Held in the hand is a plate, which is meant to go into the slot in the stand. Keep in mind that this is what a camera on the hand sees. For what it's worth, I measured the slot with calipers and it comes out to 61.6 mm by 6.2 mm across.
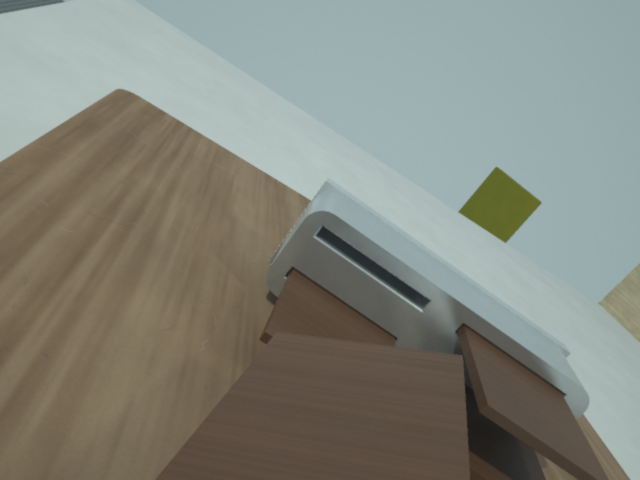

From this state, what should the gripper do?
Swing the plate's rear end 7° to the right and 6° away from the viewer, pivoting on its tip. Twist it 34° clockwise, as seen from its rear end. Shift the plate 0.0012 m to the right and 0.0027 m away from the viewer. Then guide it straight in.
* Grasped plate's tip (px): [365, 349]
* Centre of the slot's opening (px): [373, 269]
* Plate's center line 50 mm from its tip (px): [332, 440]
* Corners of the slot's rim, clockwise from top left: [322, 226], [430, 301], [422, 310], [315, 236]
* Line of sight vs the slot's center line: 22°
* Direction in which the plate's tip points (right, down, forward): [0.24, -0.22, 0.95]
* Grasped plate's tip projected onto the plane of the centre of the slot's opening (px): [371, 263]
